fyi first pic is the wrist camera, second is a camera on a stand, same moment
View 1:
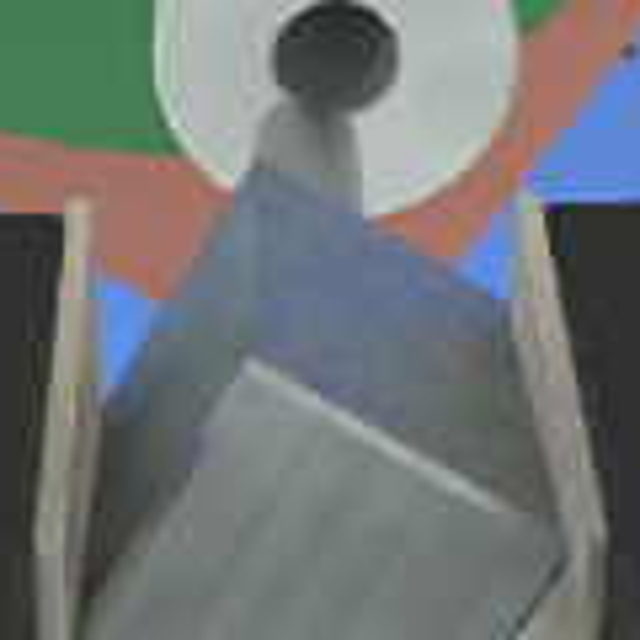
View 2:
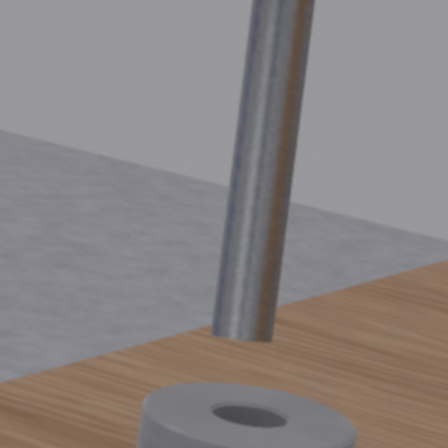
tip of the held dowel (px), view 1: x=305, y=148
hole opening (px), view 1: x=336, y=60
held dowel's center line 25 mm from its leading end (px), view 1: x=308, y=281
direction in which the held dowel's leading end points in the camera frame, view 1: [-0.01, -0.22, 0.98]
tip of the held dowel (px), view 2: x=241, y=338
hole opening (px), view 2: x=250, y=414
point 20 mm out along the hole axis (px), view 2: x=278, y=226
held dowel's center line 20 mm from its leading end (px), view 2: x=265, y=142
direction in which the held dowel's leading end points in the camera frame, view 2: [-0.12, 0.99, 0.02]
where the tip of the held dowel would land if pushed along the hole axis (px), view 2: x=229, y=416
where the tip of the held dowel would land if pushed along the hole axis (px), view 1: x=302, y=87
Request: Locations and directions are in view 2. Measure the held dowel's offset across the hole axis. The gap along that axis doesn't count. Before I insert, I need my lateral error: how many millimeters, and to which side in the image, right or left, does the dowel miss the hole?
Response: 2 mm, left
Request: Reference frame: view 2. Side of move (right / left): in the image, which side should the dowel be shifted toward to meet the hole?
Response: Right
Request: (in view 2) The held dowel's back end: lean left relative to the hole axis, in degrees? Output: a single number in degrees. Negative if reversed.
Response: 1
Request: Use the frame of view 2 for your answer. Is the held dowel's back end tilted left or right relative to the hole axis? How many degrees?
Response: 1° left
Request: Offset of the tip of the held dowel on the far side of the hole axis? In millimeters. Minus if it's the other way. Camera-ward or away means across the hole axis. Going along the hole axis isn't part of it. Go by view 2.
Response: -2
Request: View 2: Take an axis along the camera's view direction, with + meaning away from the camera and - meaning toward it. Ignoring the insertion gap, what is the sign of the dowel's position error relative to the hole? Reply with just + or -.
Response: -
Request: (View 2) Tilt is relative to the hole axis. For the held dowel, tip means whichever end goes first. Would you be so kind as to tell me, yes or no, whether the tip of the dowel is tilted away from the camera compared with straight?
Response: No
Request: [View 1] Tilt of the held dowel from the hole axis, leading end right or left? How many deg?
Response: 0°
